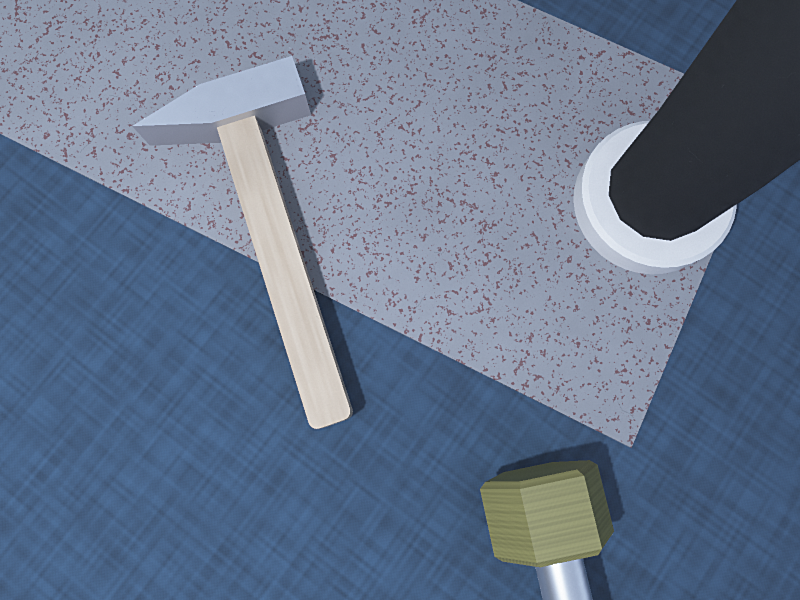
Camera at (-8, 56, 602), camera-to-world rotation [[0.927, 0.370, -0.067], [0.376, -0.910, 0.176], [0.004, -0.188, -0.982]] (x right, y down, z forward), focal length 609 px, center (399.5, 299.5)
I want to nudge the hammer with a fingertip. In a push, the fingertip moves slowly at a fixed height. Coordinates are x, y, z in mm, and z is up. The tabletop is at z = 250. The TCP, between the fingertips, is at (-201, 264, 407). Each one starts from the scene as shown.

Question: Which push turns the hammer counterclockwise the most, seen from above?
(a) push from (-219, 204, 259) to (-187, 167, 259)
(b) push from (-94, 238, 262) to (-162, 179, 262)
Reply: (a)

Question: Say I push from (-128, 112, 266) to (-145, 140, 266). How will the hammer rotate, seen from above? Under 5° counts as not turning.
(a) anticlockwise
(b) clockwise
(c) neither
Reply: c

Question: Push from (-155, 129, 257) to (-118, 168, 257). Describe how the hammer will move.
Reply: It slides, and turns counterclockwise by about 40° (seen from above).

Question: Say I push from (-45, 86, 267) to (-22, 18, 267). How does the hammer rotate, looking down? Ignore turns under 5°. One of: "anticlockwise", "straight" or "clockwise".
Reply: straight

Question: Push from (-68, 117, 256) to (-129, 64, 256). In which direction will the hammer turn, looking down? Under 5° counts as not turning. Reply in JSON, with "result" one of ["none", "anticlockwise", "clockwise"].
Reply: {"result": "clockwise"}

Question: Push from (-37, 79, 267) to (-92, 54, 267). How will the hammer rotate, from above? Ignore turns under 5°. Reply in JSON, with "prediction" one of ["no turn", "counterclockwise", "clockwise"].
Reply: {"prediction": "clockwise"}

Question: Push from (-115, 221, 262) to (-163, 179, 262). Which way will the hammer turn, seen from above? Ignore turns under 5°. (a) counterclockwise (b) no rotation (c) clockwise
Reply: b

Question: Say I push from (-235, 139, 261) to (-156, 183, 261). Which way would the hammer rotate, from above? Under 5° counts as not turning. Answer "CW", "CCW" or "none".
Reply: none

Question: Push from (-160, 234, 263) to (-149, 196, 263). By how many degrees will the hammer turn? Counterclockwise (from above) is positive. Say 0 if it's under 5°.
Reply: -21

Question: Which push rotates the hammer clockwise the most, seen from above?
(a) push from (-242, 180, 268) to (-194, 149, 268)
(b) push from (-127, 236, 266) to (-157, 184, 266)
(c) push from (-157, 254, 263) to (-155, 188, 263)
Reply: (c)
